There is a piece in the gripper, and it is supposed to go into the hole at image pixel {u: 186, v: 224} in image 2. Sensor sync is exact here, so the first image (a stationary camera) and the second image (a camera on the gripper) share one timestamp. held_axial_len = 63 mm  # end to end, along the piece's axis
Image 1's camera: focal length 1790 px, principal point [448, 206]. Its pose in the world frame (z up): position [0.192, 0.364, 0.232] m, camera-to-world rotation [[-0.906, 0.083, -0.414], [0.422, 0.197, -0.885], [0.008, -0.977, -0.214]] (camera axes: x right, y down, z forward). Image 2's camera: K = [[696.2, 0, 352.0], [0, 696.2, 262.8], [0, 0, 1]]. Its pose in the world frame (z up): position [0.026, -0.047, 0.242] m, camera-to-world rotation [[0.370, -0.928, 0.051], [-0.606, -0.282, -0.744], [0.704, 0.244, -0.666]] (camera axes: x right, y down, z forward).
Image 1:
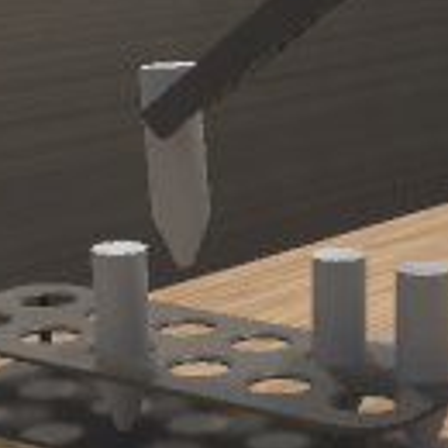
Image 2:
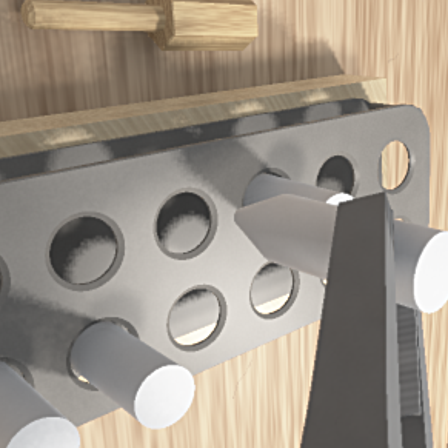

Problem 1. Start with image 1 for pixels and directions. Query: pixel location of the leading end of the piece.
[185, 265]
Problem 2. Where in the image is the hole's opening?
[198, 364]
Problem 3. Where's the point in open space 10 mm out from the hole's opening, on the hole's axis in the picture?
[198, 335]
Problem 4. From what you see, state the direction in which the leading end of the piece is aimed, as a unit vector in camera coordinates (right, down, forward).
[0.06, 0.99, 0.15]
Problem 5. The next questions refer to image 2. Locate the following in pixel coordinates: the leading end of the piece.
[240, 216]
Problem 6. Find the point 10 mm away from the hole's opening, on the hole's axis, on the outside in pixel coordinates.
[204, 230]
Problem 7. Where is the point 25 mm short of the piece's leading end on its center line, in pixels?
[308, 235]
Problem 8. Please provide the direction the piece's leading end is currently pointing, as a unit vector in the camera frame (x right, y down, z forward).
[-0.77, -0.23, 0.60]
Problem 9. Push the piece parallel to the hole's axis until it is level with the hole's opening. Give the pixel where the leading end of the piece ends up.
[168, 192]
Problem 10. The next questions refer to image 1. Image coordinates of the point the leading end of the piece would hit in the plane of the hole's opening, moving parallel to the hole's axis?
[188, 376]
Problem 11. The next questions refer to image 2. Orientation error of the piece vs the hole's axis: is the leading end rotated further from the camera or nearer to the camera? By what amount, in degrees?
5° nearer
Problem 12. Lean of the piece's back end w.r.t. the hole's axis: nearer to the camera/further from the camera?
further
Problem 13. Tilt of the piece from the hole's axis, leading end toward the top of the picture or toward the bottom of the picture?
down
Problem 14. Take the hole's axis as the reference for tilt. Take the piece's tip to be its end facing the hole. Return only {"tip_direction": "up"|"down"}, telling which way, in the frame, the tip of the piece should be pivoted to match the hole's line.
{"tip_direction": "up"}
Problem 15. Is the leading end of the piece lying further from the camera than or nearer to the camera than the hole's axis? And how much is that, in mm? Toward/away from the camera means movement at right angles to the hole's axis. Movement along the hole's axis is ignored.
10 mm nearer
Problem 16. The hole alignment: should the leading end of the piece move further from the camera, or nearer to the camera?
further
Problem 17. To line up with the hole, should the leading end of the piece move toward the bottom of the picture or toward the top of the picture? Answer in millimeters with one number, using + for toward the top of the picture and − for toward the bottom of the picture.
-7
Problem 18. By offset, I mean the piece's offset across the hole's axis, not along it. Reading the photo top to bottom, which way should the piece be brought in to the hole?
Toward the bottom
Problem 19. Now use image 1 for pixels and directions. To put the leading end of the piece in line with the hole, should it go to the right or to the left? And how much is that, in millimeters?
3 mm right
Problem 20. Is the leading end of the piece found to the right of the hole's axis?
no
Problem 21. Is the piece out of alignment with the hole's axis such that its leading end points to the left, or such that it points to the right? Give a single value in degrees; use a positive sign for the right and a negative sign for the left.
4
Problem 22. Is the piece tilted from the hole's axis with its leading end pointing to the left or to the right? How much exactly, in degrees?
4° right
